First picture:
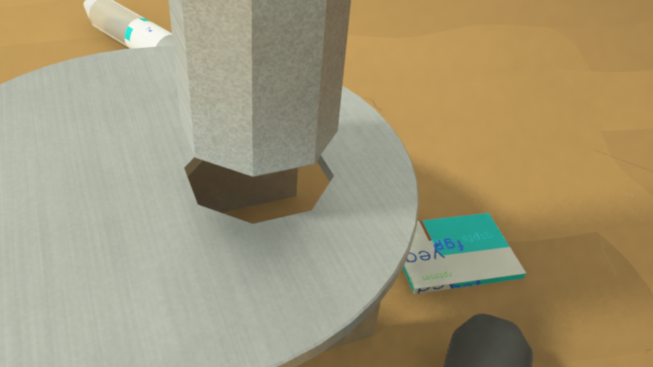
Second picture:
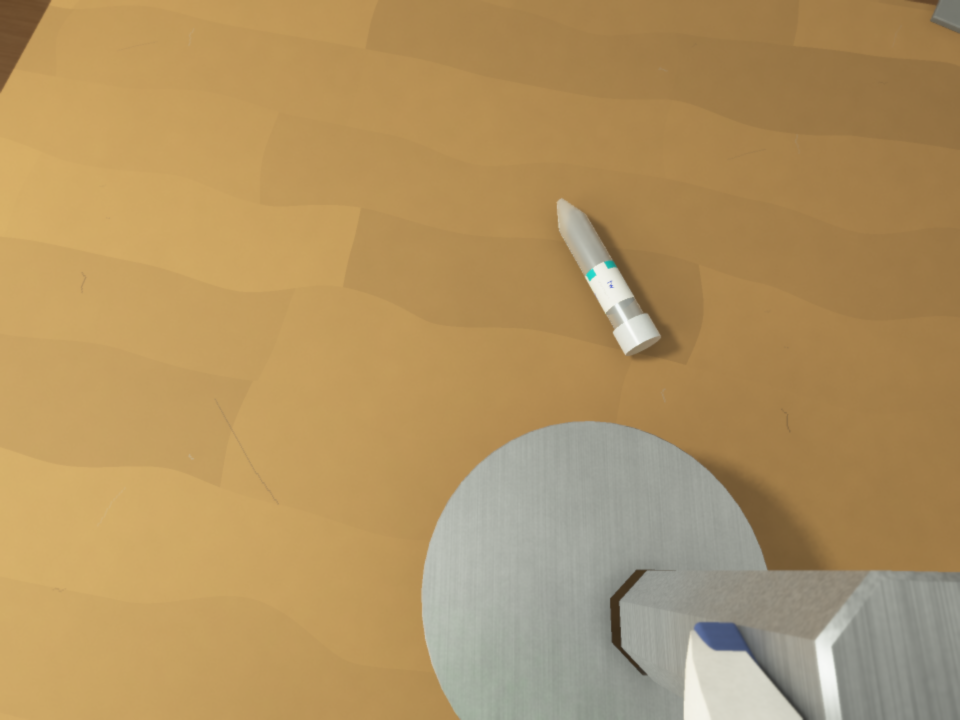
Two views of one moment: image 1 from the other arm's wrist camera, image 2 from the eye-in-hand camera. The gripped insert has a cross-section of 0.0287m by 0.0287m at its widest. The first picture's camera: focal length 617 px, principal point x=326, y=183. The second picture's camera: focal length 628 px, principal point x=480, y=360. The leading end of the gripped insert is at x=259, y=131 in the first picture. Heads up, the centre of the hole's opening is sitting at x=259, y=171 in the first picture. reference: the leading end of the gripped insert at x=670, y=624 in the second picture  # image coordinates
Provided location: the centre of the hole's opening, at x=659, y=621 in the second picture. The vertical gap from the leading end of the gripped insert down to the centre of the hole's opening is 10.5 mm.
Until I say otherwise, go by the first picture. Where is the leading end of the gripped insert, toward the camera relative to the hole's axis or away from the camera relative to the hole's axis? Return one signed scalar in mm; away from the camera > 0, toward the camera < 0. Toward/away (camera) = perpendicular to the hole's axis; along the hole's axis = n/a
-0.1
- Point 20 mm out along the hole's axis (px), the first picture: x=259, y=90
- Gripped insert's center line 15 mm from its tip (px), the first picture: x=259, y=64
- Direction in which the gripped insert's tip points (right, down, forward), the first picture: [-0.07, 0.76, 0.64]
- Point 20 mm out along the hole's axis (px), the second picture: x=681, y=627
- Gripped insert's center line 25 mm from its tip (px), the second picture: x=701, y=632
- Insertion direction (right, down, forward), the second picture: [-0.02, 0.32, 0.95]
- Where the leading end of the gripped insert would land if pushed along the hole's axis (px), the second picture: x=659, y=621
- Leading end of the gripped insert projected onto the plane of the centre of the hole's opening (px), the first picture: x=259, y=171
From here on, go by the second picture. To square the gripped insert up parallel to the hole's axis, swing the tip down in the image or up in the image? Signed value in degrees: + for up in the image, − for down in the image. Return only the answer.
0
